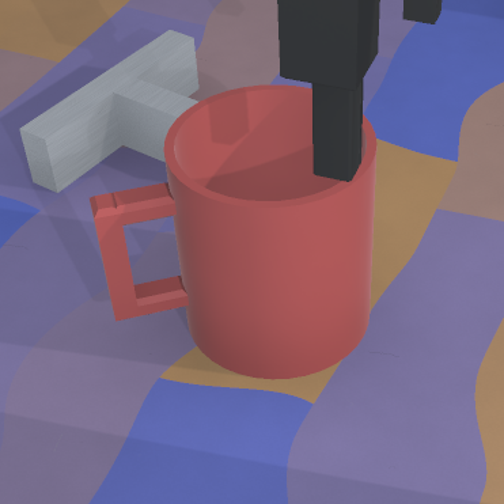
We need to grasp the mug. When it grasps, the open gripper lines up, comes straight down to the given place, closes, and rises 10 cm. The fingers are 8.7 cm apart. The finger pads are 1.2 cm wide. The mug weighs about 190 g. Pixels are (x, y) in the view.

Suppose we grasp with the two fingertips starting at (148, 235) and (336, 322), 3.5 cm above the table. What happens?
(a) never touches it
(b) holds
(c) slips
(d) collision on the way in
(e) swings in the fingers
b
